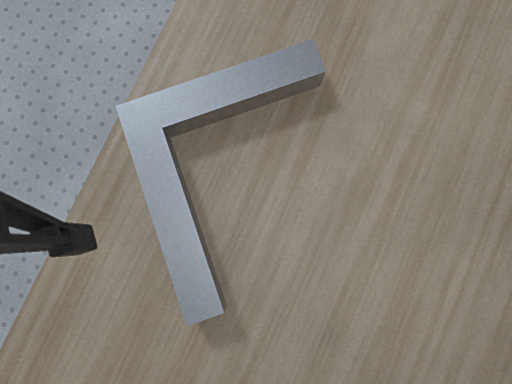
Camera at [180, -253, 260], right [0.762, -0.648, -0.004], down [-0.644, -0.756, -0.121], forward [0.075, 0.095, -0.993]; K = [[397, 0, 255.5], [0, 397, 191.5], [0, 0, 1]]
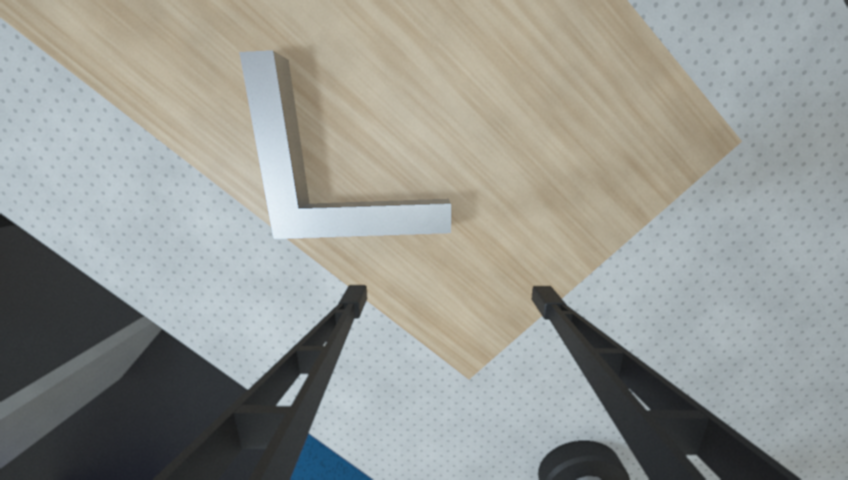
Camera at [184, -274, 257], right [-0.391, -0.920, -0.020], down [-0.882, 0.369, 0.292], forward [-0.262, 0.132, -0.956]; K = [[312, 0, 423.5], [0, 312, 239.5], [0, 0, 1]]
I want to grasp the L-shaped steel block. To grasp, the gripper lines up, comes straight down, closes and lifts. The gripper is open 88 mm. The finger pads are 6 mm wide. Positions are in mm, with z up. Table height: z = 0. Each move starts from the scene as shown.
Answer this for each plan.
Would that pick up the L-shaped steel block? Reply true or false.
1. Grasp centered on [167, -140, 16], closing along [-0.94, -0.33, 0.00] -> false
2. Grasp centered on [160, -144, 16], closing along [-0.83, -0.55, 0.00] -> false
